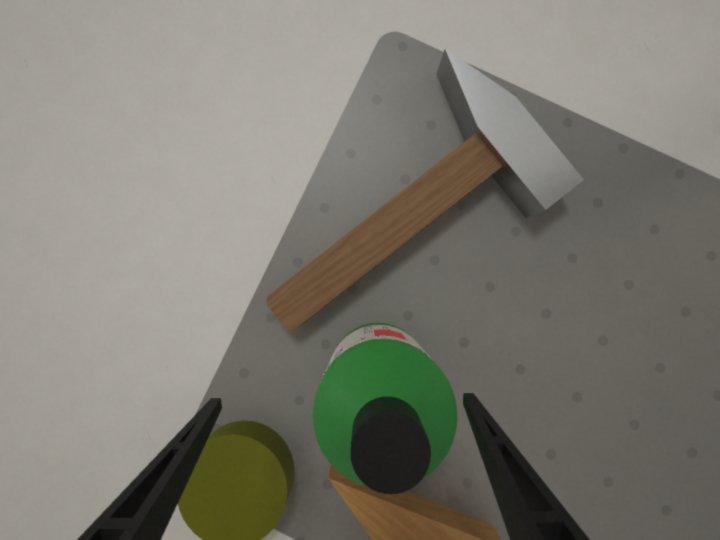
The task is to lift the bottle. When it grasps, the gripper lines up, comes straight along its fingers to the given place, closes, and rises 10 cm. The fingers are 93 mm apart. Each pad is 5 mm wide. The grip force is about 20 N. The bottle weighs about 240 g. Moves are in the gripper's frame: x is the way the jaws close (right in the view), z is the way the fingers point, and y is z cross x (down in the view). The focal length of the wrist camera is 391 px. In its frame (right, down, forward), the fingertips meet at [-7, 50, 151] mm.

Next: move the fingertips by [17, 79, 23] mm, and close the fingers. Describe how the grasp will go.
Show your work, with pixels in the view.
Open fingertips: [292, 505] and [477, 502]
Their height above the table: 67 mm
Way in: clear.
Between the pads: nothing. They close 19 mm to the side of it.
Answer: The fingers miss it, and close on air.

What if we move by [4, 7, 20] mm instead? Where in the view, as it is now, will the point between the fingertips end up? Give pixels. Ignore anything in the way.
[354, 384]

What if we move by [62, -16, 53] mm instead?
[469, 304]

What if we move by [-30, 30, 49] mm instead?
[292, 391]

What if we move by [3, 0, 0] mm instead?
[348, 400]

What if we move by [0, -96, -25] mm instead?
[321, 136]

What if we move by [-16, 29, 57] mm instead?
[319, 380]

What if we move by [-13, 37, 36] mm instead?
[321, 420]

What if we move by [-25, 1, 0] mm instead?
[276, 403]
